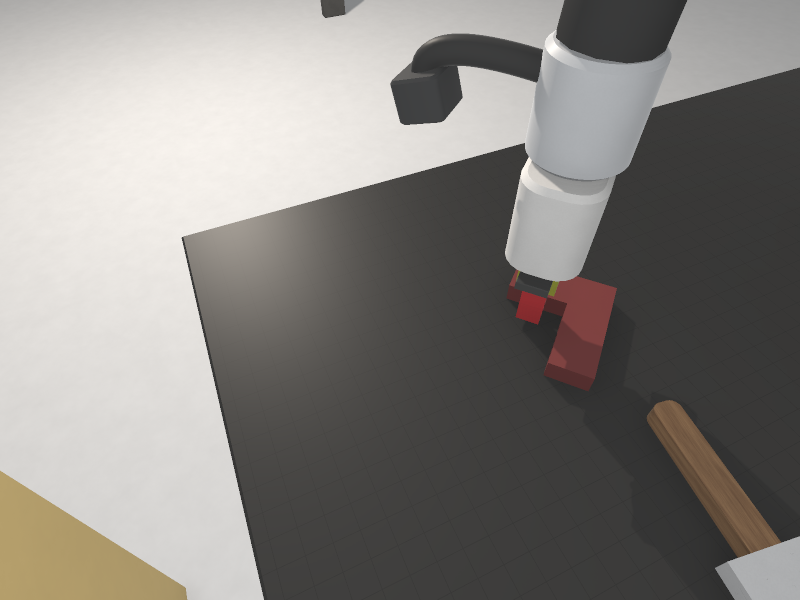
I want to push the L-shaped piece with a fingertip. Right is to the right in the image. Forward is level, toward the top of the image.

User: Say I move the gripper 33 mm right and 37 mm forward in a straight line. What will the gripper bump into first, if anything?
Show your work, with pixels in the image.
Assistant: Path of the gripper's tip: [528, 315] to [562, 278]
Height above the table: 4 mm to 4 mm
After 7 mm, a finger hits the L-shaped piece at [547, 305].
Answer: The L-shaped piece
